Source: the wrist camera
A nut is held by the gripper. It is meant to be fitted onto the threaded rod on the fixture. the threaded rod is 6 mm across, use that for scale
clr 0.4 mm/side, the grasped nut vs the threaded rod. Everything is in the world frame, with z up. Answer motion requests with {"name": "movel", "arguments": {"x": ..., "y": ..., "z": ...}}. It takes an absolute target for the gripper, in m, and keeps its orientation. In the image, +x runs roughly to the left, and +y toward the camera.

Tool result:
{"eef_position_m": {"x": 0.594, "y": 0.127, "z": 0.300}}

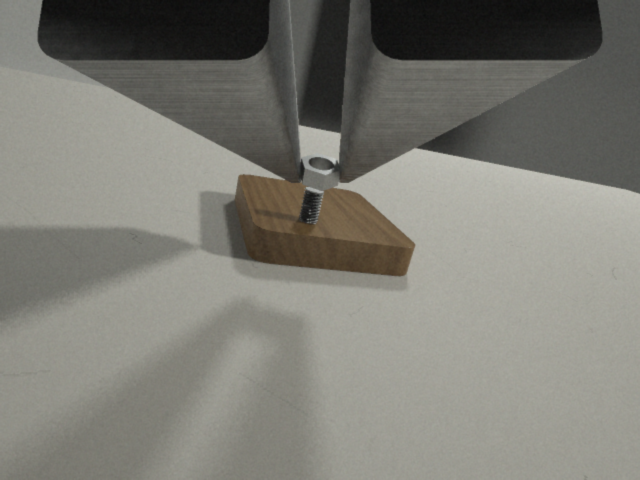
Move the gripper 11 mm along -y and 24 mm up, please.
{"name": "movel", "arguments": {"x": 0.594, "y": 0.116, "z": 0.324}}
